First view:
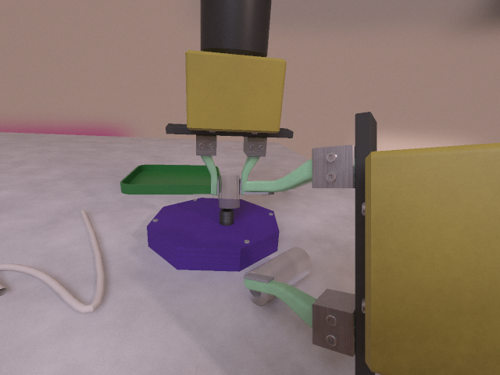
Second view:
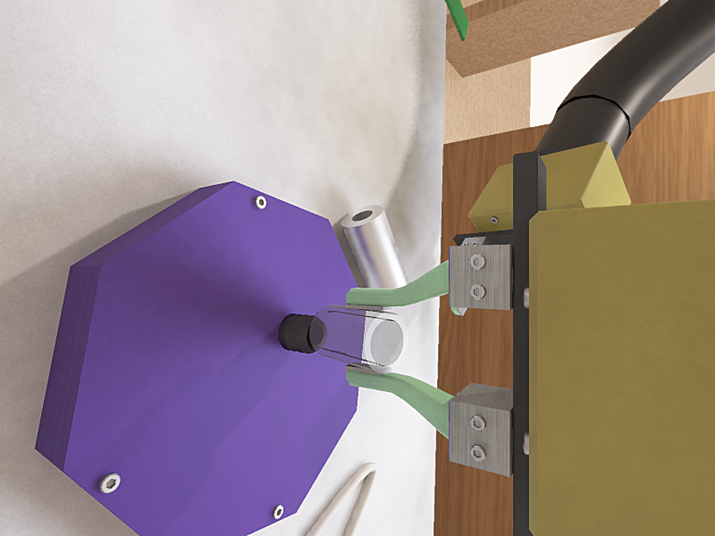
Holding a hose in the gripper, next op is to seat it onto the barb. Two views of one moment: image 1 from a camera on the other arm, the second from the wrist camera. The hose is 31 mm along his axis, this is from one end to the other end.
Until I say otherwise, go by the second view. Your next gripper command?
Swing the hose's back end 3° up in the image and 13° away from the camera, pivoting on its leading end. Shift the hose 2.5 mm down in the image and 3.2 mm toward the camera. Then guide it straight on.
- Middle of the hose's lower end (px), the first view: (229, 207)
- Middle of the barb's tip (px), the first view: (226, 209)
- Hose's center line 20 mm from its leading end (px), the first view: (229, 186)
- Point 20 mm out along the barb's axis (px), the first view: (227, 190)
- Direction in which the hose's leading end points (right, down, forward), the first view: [0.00, 1.00, 0.06]
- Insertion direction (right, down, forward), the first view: [-0.05, 0.96, 0.29]
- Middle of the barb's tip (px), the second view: (317, 335)
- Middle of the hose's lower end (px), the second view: (331, 330)
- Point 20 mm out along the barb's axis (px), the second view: (359, 341)
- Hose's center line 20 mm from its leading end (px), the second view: (365, 338)
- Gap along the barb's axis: 3.8 mm
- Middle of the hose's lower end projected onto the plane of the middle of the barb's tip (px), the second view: (323, 329)
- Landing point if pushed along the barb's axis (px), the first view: (229, 211)
